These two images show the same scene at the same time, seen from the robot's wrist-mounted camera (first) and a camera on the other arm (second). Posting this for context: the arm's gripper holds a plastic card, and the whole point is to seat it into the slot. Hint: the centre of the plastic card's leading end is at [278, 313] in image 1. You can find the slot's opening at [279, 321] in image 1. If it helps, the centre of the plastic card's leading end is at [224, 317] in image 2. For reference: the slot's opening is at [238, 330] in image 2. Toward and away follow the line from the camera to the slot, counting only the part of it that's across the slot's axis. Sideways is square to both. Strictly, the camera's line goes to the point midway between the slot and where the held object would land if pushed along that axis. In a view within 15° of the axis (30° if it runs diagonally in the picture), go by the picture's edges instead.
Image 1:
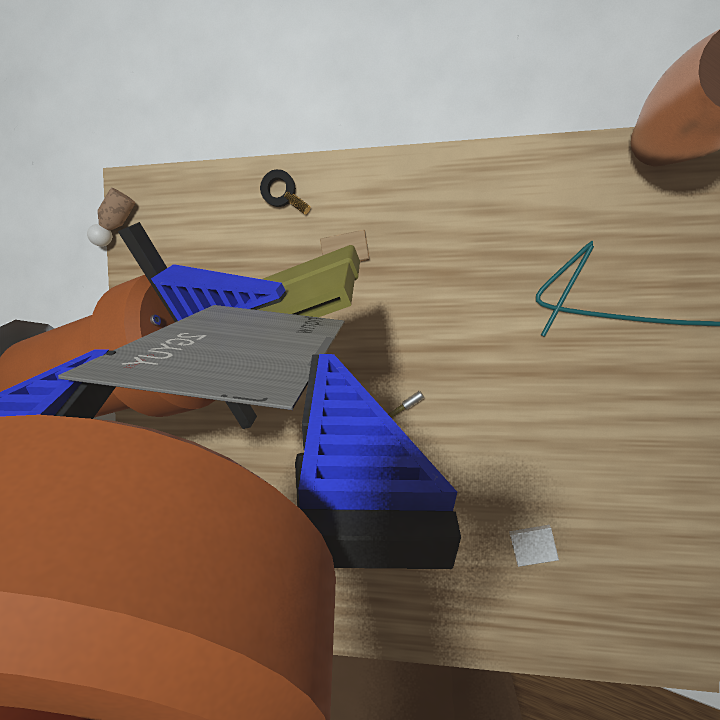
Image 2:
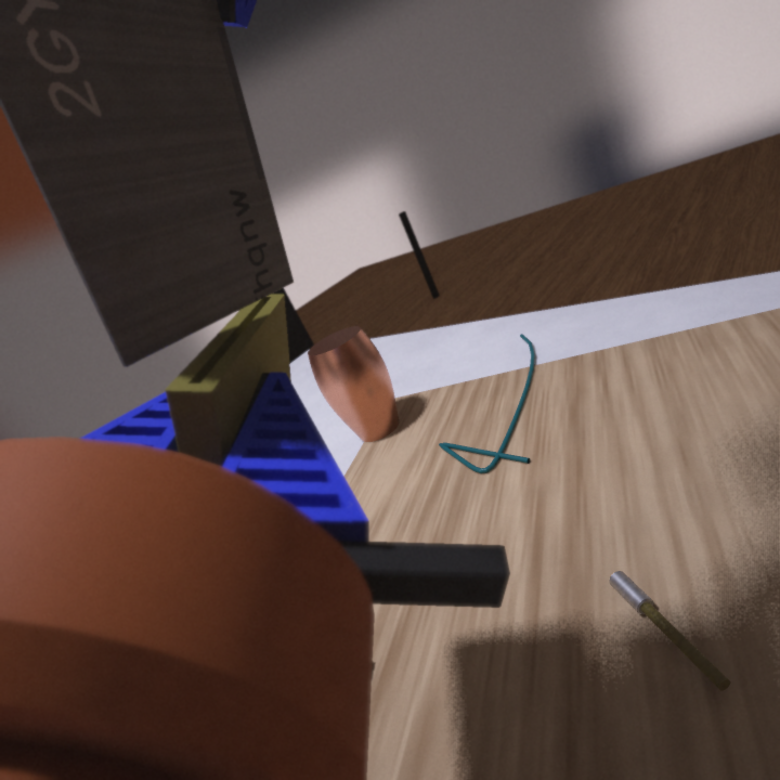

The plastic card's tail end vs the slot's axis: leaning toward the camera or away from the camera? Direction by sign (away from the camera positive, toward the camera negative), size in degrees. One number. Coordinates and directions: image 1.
-8
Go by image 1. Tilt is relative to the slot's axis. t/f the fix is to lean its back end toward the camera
false
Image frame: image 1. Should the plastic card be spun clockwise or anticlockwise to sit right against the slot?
anticlockwise
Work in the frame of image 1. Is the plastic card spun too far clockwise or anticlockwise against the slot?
clockwise
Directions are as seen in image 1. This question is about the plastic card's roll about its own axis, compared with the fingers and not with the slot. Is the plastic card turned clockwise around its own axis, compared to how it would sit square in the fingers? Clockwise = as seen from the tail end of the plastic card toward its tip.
Yes
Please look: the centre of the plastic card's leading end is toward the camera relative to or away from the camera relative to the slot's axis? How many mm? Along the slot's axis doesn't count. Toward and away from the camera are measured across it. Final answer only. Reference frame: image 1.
Toward, 4.2 mm
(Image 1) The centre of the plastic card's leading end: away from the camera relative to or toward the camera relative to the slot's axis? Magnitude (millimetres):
Toward, 4.2 mm
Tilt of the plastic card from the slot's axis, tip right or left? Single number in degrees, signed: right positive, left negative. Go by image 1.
+8
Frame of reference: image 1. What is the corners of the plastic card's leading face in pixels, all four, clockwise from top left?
[217, 305], [341, 319], [340, 322], [217, 307]
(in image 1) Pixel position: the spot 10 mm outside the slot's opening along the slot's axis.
[274, 331]
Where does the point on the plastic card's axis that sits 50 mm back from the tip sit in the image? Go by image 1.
[233, 347]
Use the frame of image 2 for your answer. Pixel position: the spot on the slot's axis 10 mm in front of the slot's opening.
[233, 288]
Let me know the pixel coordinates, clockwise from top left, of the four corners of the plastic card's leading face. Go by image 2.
[129, 364], [288, 284], [291, 284], [132, 364]
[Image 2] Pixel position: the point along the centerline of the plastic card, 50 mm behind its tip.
[137, 69]
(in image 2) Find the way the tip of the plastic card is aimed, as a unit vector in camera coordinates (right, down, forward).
[0.18, 0.88, 0.44]
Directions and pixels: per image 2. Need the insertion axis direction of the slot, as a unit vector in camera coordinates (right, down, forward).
[-0.02, 0.89, 0.46]
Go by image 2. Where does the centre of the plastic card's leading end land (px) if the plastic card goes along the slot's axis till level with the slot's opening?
[225, 327]
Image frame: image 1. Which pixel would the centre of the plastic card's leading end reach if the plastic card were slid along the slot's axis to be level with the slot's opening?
[279, 311]
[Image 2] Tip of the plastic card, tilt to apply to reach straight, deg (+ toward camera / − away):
-4°
